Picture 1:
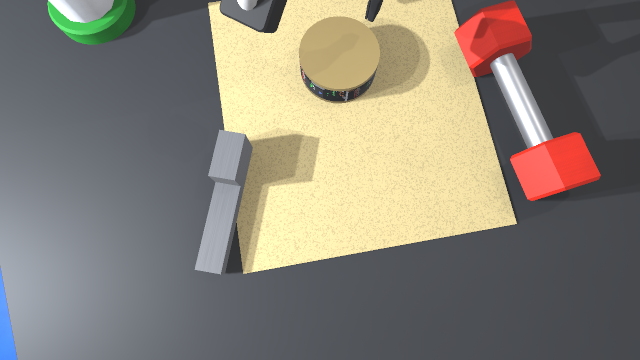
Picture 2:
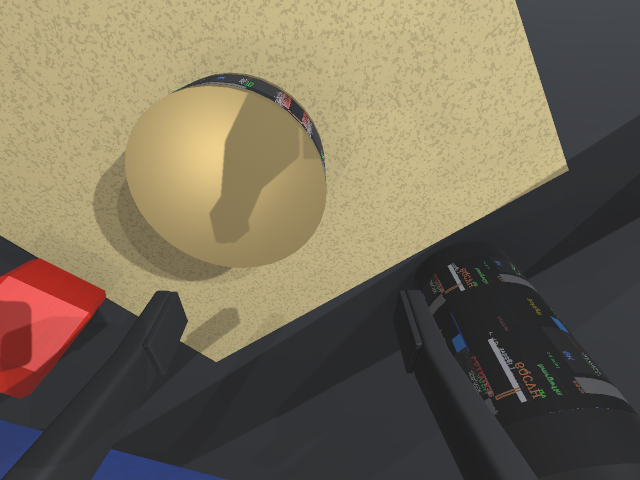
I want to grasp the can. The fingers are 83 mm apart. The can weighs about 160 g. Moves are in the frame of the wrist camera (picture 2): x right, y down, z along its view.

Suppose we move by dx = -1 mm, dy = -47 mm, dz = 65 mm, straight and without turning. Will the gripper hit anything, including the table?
Yes

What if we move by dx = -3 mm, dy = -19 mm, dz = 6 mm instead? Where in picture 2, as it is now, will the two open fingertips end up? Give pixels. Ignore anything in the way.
[183, 256] and [385, 256]

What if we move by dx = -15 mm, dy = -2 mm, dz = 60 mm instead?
[202, 280] and [344, 280]

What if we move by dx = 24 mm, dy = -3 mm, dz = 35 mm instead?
[262, 286] and [426, 285]

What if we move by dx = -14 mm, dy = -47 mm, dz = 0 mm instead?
[147, 184] and [359, 184]
